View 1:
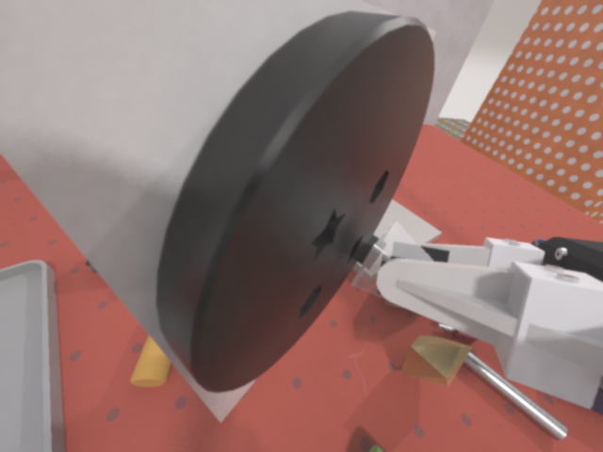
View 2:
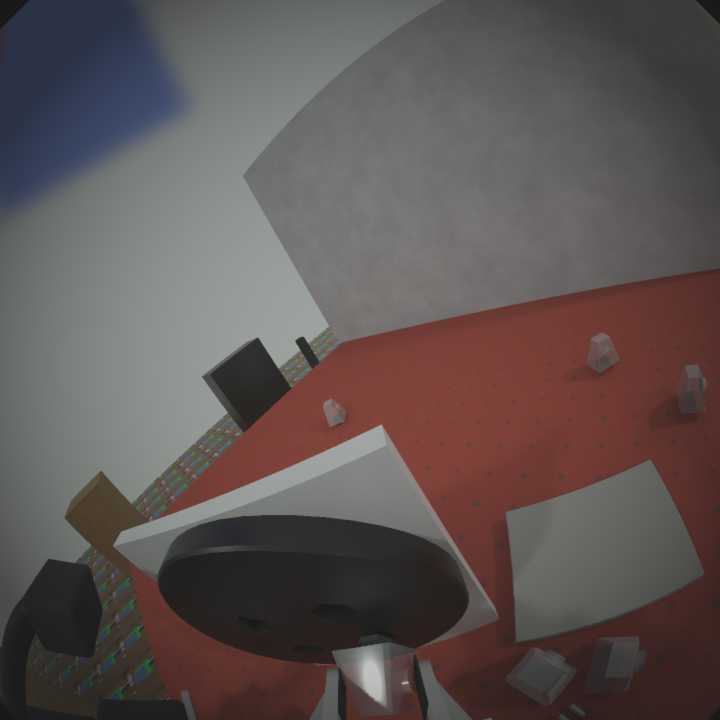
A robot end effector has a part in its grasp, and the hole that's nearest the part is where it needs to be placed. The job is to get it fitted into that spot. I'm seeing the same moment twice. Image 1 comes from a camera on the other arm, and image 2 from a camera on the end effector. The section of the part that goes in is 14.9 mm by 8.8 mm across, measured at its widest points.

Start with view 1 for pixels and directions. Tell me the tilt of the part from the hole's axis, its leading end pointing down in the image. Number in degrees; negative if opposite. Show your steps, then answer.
Leading end at (360, 245)
10 mm back along its center line: (377, 256)
If it were straight, that would be at (378, 255)
The difference has a component of 1.5 px down in the image
At about 2.01 px/mm, that's 1.5 / 2.01 = 0.7 mm
Its rear end leans asin(0.7 / 10) = 4° that way, so its leading end points up in the image
So: -4

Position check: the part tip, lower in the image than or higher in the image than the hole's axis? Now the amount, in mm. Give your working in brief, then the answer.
Leading end at (360, 245), hole at (354, 250)
Gap along the axis ≈ 1.9 mm
Pushed straight in, it lands at (357, 243)
Its miss has a component of 7.7 px up in the image
Scale that way ≈ 1.89 px/mm
Offset = 7.7 / 1.89 = 4.1 mm
So: Higher, 4.1 mm

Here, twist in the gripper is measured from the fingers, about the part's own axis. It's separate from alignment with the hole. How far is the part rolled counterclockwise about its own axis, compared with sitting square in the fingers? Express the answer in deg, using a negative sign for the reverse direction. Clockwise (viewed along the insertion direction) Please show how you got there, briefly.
Across its leading end, its midline runs from (356, 253) to (365, 236)
Square in the fingers, that would run from (353, 255) to (367, 234)
So it's rolled about 25° counterclockwise
So: 25

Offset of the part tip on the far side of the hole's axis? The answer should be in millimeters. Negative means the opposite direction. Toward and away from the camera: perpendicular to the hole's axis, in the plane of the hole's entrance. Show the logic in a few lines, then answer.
View 1: leading end at (360, 245), hole at (354, 250)
View 2: leading end at (376, 638), hole at (381, 637)
Let g be the gap along the axis, d the offset away from view 1's camera, and s the offset downward in view 1
s ≈ -4.0 mm
In view 1 it looks 1.2 mm out along the axis: 0.99 g + 0.16 d = 1.2
In view 2 it looks -2.4 mm across the axis (right is positive): 0.94 d - 0.35 s = -2.4
Solving: g = 1.9 mm, d = -4.0 mm
So: -4.0
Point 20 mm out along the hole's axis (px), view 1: (389, 271)
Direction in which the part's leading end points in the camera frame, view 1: [-0.75, -0.54, 0.38]
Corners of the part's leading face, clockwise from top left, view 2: (359, 637), (377, 633), (391, 638), (374, 642)
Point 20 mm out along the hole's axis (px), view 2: (386, 675)
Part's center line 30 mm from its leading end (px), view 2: (382, 699)
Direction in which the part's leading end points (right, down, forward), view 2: [-0.07, -0.43, 0.90]
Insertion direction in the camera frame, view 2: [-0.07, -0.36, 0.93]
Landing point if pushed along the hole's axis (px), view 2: (375, 634)
